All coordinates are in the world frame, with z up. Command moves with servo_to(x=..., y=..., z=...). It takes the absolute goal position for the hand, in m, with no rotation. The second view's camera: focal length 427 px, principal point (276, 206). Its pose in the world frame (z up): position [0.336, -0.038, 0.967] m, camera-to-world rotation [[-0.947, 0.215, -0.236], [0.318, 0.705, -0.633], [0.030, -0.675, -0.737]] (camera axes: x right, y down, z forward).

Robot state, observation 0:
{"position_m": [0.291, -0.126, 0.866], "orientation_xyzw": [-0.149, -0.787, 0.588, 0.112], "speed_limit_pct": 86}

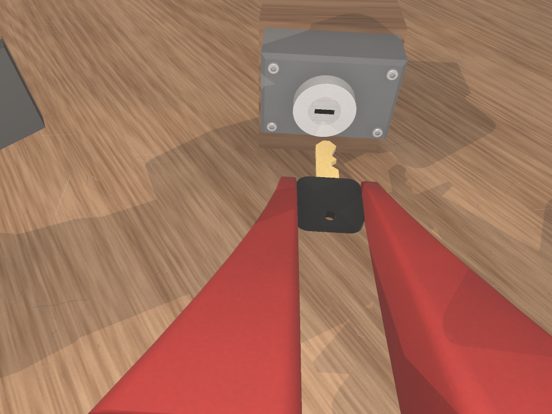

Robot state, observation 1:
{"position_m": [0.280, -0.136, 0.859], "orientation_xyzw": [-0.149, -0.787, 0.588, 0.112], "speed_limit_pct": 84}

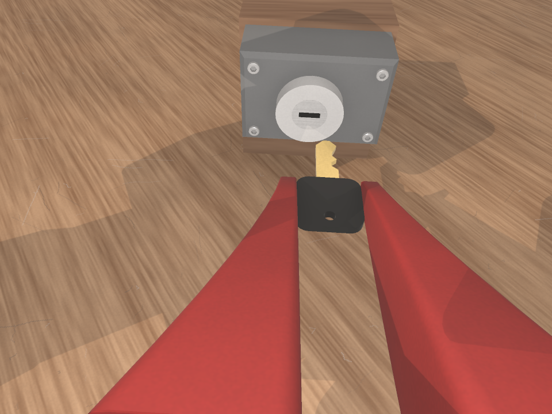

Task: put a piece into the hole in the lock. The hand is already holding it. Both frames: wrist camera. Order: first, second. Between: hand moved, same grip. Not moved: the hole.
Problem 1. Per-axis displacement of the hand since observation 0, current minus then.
[-0.011, -0.010, -0.007]
